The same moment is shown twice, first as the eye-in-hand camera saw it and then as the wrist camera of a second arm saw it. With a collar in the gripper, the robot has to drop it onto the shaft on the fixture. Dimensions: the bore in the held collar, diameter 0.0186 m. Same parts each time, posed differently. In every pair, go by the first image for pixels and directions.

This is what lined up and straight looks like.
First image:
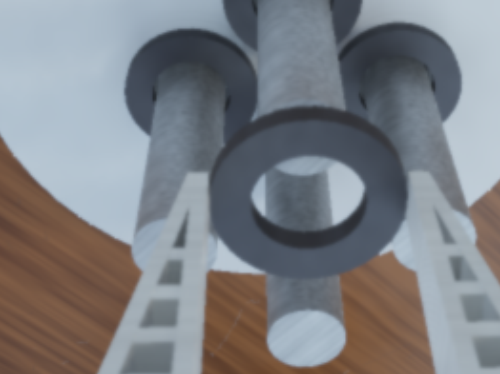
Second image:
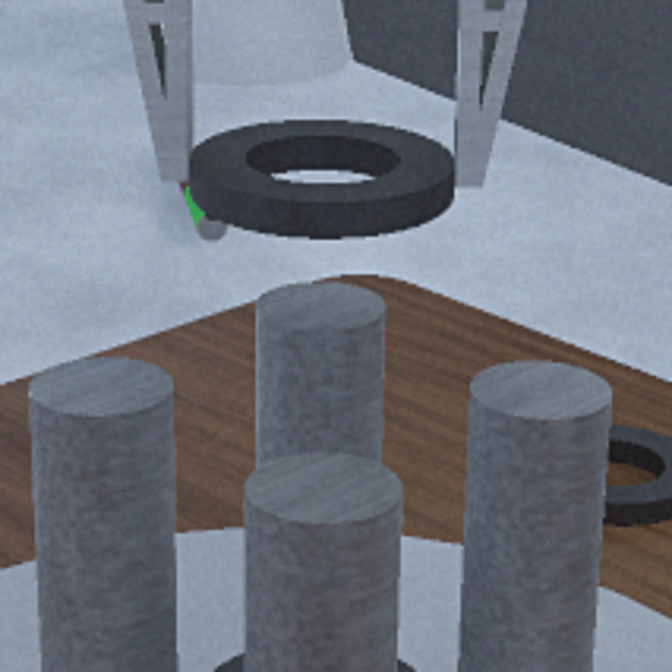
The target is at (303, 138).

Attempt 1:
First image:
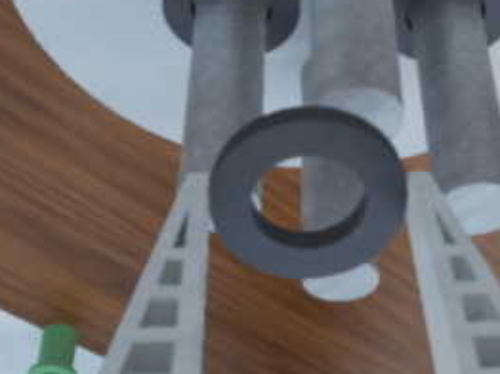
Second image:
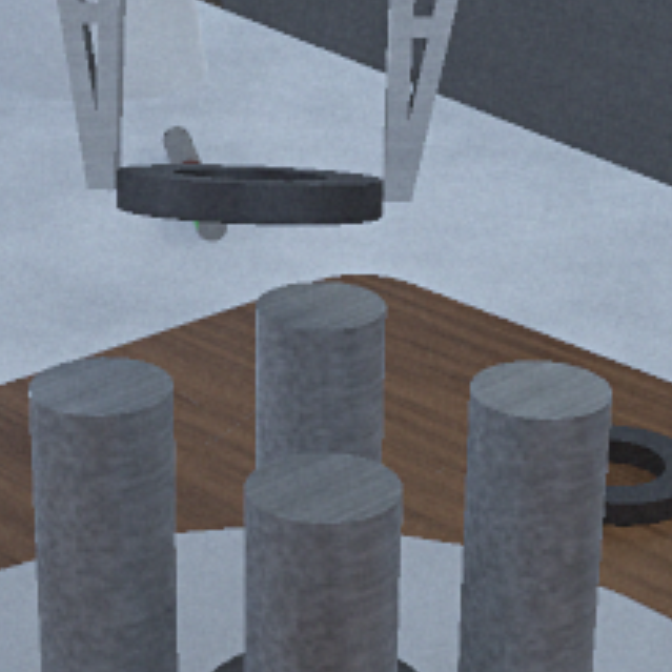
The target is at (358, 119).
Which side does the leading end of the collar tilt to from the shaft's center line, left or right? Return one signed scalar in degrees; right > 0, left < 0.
-2.8

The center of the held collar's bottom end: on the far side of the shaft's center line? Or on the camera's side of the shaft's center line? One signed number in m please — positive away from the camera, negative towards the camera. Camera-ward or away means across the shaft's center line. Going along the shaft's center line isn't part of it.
0.0018

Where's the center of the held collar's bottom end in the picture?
(307, 187)

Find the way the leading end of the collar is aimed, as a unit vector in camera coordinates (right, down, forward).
[-0.06, -0.55, 0.84]

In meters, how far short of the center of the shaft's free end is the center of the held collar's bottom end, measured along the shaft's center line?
0.0129 m

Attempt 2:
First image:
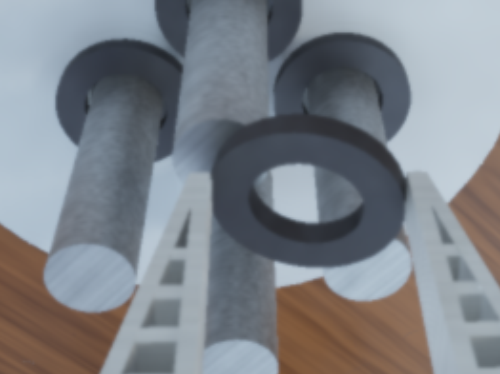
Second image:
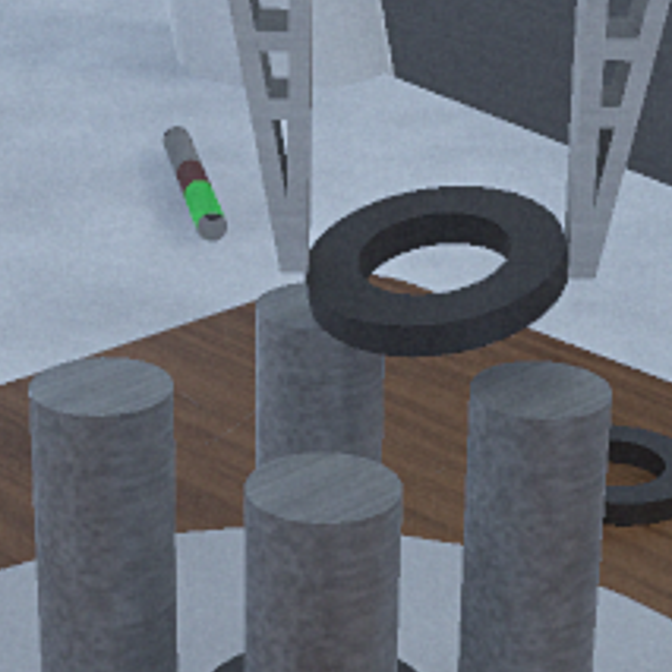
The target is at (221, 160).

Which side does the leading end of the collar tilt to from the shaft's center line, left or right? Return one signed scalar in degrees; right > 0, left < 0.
9.7

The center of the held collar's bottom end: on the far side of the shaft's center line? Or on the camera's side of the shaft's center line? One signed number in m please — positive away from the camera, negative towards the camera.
0.0024

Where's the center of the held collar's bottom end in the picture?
(309, 184)

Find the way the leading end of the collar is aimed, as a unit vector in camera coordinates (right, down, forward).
[0.12, -0.68, 0.72]

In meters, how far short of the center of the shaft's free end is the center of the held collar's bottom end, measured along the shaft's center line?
0.0040 m

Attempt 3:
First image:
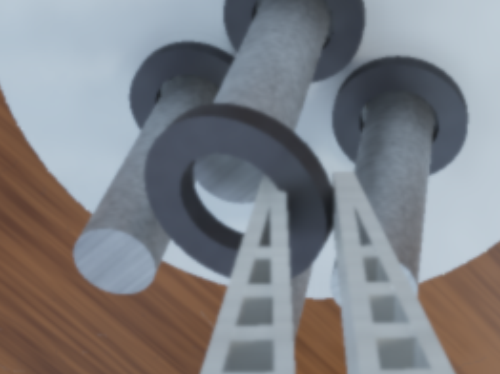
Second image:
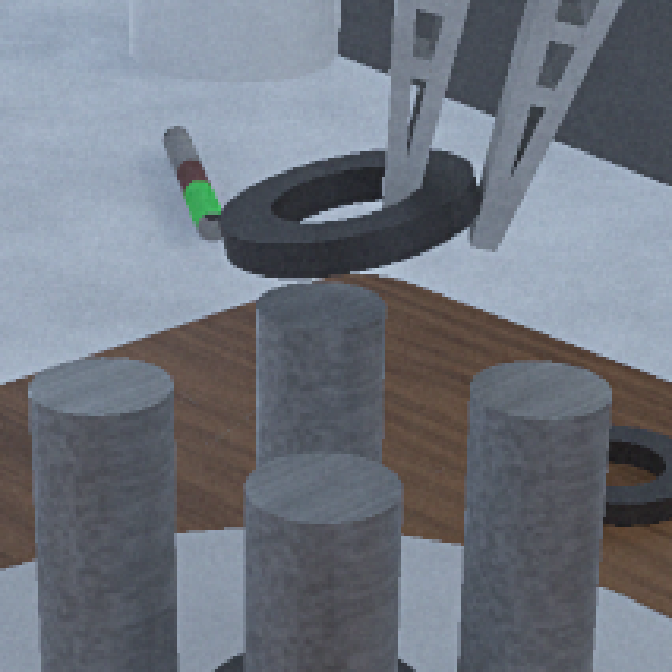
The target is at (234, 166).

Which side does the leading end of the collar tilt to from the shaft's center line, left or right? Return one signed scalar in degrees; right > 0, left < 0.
11.7

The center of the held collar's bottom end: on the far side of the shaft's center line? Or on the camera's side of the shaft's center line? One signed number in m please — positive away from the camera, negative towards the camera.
-0.0035

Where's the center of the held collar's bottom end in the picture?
(244, 188)

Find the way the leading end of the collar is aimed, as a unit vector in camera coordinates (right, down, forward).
[0.36, -0.49, 0.79]

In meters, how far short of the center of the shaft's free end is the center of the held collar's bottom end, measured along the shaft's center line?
0.0092 m
